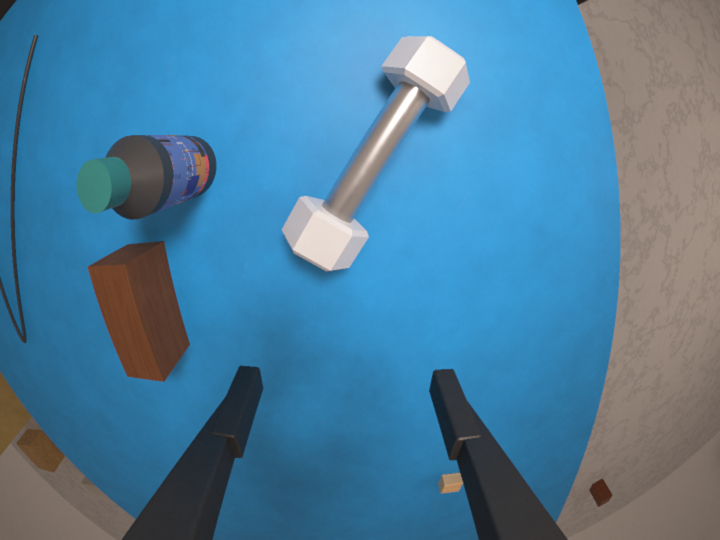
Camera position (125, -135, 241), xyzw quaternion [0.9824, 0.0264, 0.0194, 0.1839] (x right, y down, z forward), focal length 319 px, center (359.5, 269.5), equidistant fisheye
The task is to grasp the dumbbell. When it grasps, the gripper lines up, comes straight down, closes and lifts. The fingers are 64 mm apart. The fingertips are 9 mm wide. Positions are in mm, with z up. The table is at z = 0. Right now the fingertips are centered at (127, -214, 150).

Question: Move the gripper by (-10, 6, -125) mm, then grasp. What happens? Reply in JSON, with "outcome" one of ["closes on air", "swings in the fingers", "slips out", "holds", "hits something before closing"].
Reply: {"outcome": "slips out"}

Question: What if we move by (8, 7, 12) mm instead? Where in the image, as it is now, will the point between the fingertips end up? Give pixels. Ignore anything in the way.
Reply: (372, 391)

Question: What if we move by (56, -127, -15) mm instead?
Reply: (423, 500)
